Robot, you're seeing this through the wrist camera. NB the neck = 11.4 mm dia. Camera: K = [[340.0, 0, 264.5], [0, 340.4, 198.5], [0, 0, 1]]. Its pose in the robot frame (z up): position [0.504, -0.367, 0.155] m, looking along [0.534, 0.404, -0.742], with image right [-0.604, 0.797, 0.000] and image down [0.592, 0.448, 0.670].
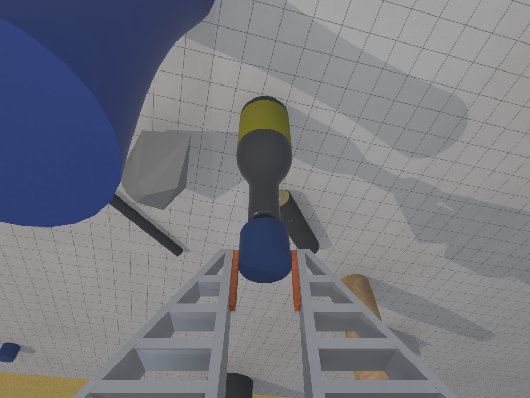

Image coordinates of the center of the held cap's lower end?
(264, 235)
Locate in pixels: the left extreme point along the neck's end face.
(247, 223)
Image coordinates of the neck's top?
(264, 223)
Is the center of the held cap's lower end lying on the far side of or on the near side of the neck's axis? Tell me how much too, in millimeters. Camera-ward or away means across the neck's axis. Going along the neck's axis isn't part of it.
1.6 mm to the near side
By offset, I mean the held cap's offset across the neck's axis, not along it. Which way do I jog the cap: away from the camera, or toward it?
away
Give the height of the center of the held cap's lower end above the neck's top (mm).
7.1
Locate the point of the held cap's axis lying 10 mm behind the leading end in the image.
(265, 258)
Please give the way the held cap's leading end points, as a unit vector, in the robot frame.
[0.09, 0.03, -1.00]
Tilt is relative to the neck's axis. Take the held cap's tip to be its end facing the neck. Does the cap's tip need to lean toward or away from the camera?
It needs to lean toward the camera.
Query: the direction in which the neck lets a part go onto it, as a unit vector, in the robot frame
[0.00, 0.00, -1.00]
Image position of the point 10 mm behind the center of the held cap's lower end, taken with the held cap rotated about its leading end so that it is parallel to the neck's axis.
(264, 260)
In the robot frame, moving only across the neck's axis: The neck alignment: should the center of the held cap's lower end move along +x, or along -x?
+x
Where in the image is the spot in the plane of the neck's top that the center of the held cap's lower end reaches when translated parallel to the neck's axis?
(264, 220)
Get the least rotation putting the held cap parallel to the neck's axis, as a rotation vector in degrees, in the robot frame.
[-2, 5, 0]
